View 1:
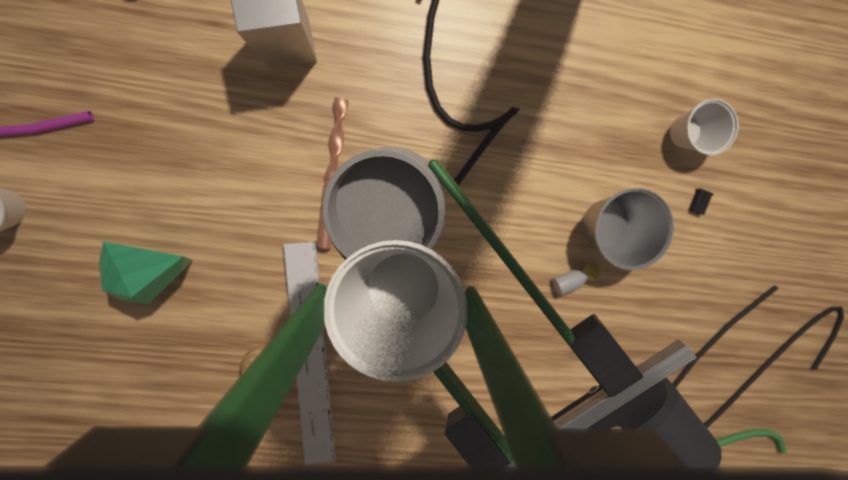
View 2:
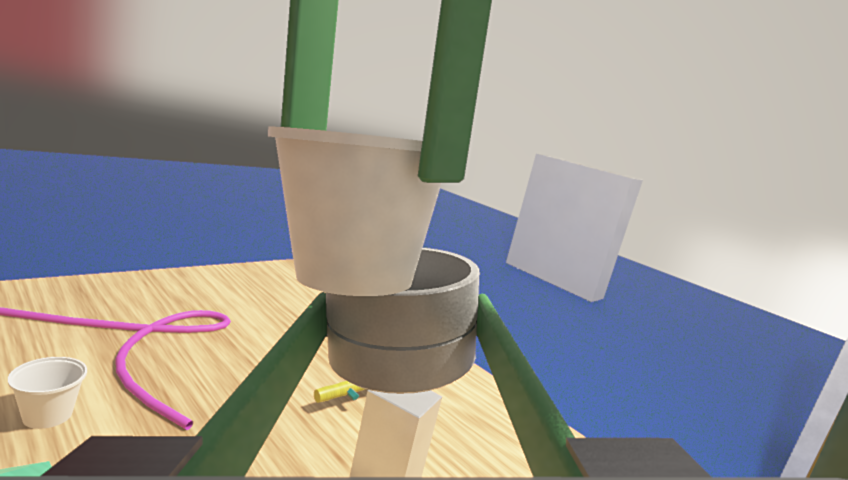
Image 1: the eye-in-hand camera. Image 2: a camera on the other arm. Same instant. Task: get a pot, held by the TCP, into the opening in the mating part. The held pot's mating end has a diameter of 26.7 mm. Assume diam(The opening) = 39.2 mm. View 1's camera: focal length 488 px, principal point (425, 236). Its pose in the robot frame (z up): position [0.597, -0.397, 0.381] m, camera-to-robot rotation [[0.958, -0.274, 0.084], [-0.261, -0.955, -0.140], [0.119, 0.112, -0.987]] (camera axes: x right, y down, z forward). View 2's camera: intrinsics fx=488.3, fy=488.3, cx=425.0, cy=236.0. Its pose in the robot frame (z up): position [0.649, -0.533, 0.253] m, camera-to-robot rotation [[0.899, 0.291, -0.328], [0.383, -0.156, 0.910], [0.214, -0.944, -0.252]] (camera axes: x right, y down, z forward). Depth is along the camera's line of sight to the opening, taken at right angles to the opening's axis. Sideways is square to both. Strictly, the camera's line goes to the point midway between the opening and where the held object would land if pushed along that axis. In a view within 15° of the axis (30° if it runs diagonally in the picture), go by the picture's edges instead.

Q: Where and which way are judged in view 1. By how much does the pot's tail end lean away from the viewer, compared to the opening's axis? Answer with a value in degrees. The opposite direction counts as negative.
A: -6
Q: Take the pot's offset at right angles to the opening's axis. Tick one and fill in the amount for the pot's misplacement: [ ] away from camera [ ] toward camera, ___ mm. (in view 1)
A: Away from camera, 20.9 mm
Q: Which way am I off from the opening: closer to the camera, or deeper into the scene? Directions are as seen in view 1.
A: Deeper into the scene.
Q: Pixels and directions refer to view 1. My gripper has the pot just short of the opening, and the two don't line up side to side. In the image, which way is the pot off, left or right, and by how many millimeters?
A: Right, 17.4 mm
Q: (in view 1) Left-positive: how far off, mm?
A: -17.4 mm
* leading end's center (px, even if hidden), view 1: (403, 287)
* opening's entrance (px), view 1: (383, 212)
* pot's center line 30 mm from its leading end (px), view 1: (396, 309)
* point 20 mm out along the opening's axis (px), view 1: (374, 223)
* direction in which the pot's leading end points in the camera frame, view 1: [0.03, -0.11, 0.99]
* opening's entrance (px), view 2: (402, 266)
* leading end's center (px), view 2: (354, 278)
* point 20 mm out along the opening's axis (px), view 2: (403, 197)
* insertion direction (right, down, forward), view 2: [-0.02, 0.97, 0.24]
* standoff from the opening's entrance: 4.9 mm
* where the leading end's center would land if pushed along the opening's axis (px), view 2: (355, 298)
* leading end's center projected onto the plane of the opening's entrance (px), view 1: (404, 283)
